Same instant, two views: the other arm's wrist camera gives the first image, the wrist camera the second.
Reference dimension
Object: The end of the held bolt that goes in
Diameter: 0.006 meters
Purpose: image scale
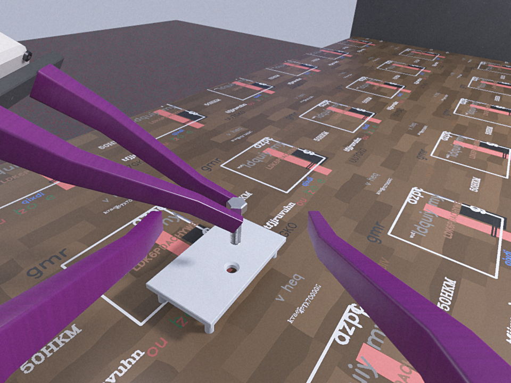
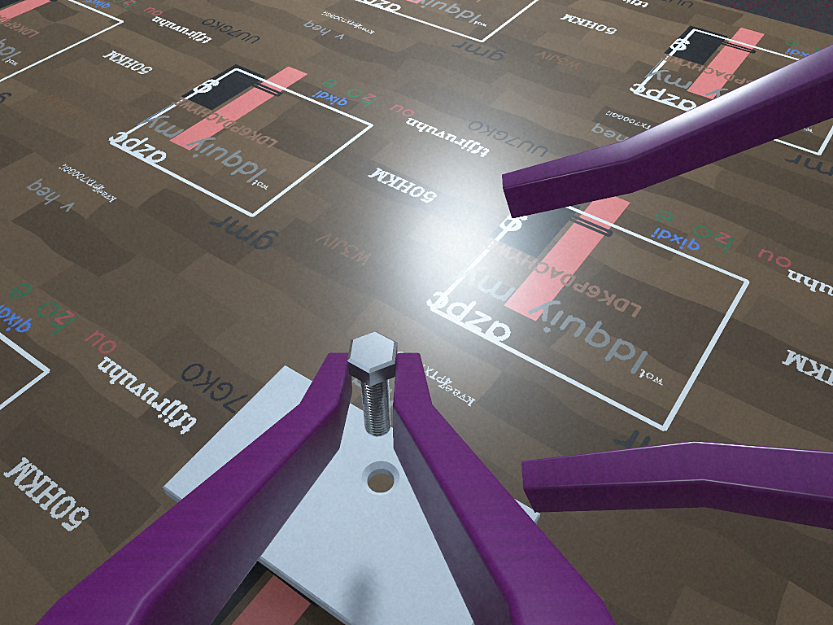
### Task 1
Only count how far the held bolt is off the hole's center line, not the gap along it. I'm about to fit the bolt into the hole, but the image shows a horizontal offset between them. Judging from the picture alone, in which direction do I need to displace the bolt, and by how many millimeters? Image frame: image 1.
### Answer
Left, 1.6 mm.
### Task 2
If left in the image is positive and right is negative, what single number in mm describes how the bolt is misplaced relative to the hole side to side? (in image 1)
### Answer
-1.6 mm
